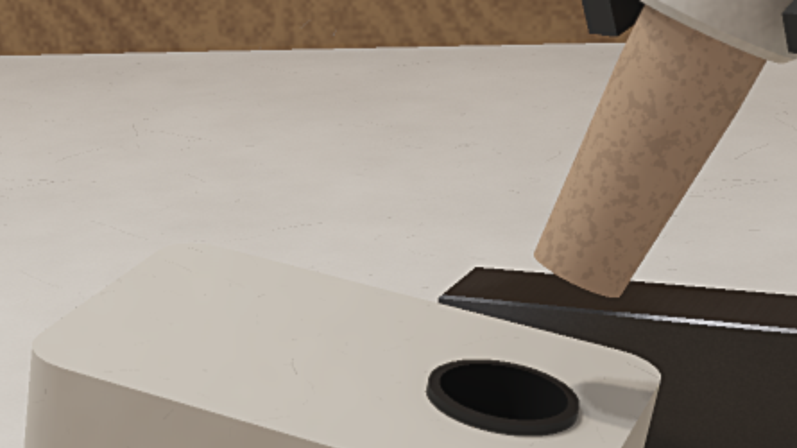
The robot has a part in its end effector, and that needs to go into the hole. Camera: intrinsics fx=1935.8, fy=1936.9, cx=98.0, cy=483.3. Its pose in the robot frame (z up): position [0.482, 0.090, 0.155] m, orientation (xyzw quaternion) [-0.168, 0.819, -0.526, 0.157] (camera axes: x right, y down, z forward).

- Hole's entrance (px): [503, 391]
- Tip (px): [576, 274]
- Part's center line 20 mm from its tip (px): [664, 110]
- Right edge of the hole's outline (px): [568, 403]
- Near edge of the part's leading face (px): [576, 285]
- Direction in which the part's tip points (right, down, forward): [-0.37, 0.84, 0.39]
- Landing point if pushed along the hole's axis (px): [554, 373]
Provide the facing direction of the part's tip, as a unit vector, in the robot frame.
[0.41, 0.18, -0.89]
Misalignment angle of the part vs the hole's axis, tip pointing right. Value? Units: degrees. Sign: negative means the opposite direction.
-15
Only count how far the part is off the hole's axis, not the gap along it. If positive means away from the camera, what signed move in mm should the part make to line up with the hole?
-7.8 mm
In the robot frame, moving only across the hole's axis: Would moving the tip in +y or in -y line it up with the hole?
+y
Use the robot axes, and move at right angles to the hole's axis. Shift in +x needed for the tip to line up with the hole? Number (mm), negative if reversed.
+3.6
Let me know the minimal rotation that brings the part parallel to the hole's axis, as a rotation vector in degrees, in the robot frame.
[-10, 14, -2]
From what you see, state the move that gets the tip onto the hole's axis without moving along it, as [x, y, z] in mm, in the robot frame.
[3.6, 8.6, 0.7]
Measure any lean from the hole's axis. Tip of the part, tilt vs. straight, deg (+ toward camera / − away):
8°
